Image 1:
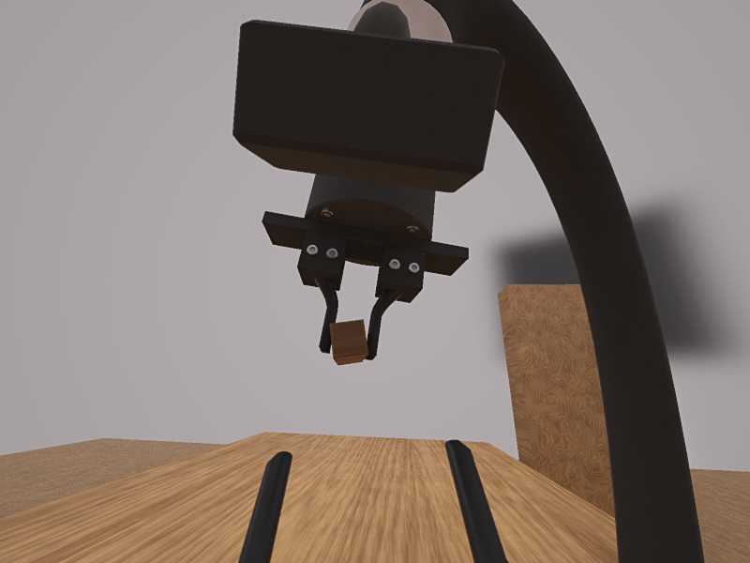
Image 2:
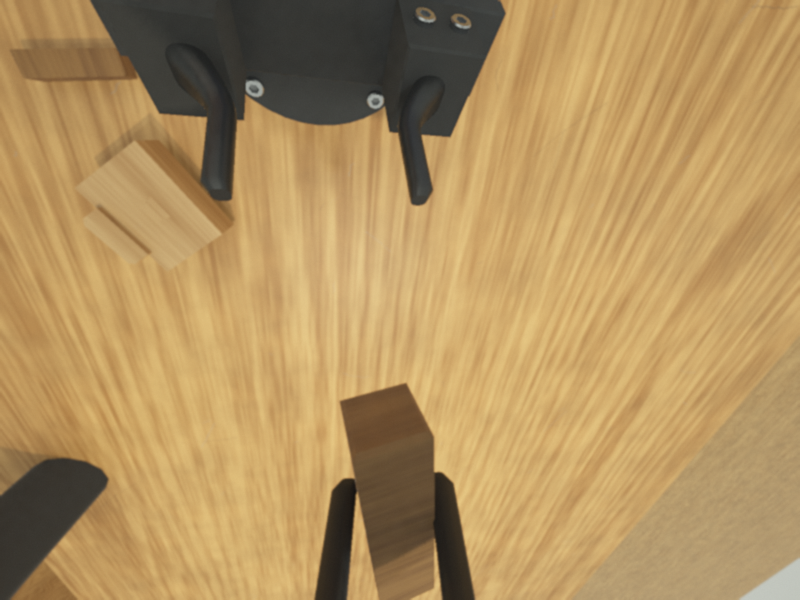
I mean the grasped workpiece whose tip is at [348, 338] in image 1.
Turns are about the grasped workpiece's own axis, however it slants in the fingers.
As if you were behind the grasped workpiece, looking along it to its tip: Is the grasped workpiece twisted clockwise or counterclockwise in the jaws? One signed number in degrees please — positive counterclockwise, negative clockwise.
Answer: -17
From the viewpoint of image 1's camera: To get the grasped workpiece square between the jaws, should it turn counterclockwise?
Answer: no
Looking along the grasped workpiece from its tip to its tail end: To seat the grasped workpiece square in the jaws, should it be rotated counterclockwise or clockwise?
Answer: clockwise
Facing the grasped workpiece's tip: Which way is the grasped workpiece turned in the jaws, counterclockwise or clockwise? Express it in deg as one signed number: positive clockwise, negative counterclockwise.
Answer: -17
